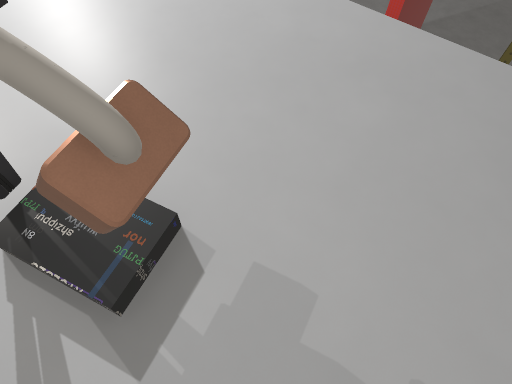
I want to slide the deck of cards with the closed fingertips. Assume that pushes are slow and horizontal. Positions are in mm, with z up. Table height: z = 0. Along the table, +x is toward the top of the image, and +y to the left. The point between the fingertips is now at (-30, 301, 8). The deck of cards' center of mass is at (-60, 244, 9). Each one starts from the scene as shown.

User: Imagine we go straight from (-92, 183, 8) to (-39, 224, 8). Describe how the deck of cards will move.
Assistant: It slides, and turns counterclockwise by about 25° (seen from above).

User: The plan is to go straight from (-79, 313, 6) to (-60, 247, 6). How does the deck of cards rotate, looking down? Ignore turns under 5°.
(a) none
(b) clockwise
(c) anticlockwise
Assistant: b

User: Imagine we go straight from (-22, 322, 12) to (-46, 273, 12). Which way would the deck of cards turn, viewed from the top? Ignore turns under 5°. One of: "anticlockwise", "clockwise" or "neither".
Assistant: neither

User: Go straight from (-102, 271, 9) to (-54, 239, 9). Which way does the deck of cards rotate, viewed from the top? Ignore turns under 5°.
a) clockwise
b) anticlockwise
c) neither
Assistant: c

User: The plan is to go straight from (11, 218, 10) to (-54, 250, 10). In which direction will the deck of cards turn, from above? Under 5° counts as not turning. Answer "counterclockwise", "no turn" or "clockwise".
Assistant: counterclockwise

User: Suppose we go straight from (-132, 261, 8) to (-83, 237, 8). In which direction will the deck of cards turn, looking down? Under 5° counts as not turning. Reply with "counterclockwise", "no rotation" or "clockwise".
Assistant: counterclockwise
